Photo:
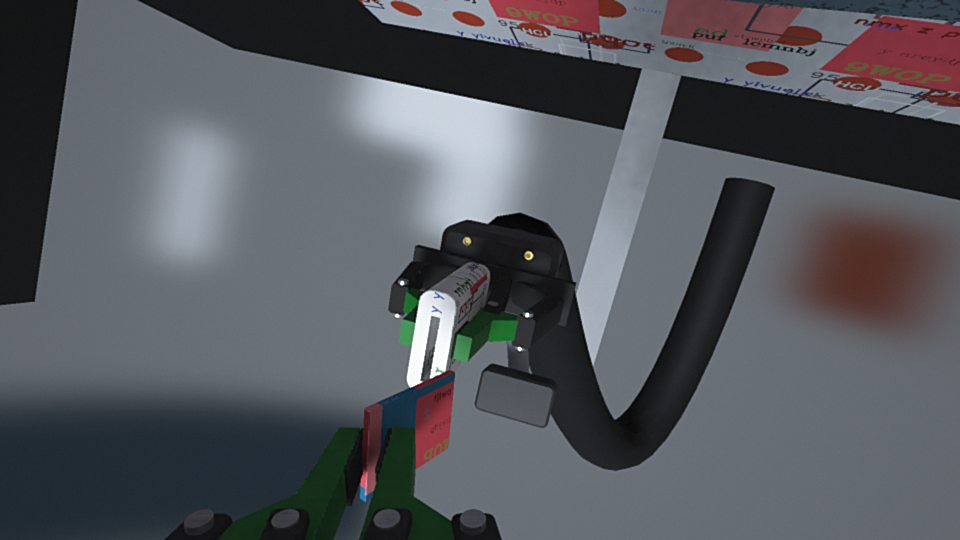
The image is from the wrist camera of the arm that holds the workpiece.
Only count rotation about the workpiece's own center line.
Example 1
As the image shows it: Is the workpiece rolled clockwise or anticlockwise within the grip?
clockwise
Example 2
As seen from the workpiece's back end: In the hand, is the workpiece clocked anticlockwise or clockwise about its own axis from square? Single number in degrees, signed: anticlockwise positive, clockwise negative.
-6
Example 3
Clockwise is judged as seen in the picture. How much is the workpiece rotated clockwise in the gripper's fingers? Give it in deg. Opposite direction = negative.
6
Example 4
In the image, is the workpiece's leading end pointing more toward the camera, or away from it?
away
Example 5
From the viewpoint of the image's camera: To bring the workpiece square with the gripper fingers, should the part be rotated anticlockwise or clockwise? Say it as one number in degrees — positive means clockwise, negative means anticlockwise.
-6
